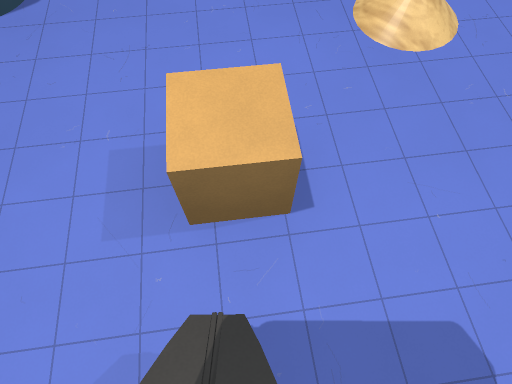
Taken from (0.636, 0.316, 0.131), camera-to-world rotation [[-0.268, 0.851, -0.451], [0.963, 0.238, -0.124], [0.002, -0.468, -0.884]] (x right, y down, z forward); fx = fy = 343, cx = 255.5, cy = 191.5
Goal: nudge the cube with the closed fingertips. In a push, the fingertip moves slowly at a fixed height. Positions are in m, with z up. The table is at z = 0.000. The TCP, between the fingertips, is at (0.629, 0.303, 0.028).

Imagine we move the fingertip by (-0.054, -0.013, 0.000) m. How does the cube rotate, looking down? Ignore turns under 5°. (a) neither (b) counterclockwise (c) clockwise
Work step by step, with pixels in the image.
The push goes from (219, 332) to (231, 164).
In the image, it goes mostly up.
The center of mass is at (232, 148). Projected to the push's height, it's at (231, 137).
The push's line passes through the center of mass.
Pushing up, through the center of mass, slides it with almost no turn.
Answer: a
